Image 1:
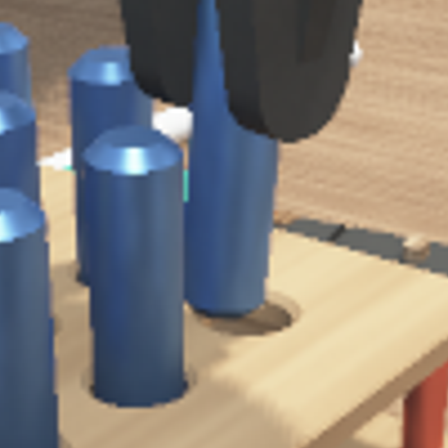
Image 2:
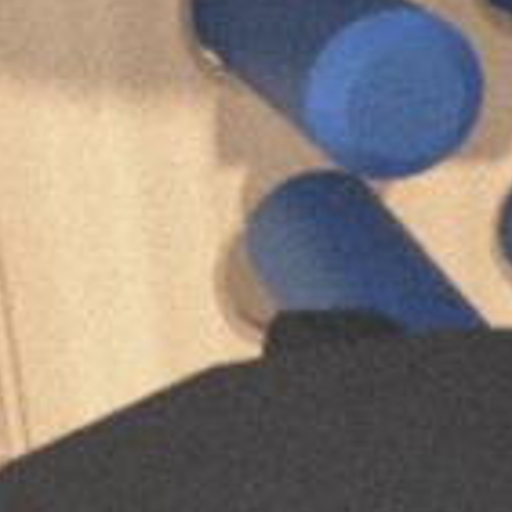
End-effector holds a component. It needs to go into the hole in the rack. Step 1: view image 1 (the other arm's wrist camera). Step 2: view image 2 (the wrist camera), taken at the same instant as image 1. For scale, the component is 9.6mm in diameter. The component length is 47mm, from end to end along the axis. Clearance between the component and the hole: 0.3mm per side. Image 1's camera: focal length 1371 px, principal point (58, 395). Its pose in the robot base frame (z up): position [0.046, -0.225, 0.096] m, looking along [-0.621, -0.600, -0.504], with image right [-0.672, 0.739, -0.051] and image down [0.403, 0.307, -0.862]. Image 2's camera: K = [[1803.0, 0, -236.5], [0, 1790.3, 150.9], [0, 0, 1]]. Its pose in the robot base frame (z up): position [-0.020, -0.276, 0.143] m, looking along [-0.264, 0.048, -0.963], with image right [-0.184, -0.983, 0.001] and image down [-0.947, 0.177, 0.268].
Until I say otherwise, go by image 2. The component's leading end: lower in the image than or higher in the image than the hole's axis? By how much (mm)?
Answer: higher, 4 mm
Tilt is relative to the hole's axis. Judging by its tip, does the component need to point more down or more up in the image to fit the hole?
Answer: down
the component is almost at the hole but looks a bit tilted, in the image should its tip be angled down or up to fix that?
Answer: its tip should be angled down.
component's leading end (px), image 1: (220, 310)
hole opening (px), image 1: (246, 310)
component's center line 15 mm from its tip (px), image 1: (231, 178)
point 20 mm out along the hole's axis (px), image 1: (250, 141)
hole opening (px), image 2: (300, 274)
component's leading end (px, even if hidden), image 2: (308, 223)
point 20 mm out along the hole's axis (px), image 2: (398, 387)
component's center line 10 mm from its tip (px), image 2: (357, 289)
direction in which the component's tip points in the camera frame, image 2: [-0.03, -0.38, 0.93]
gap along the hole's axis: 2 mm
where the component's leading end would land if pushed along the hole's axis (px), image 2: (301, 216)
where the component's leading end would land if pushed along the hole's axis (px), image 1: (220, 323)
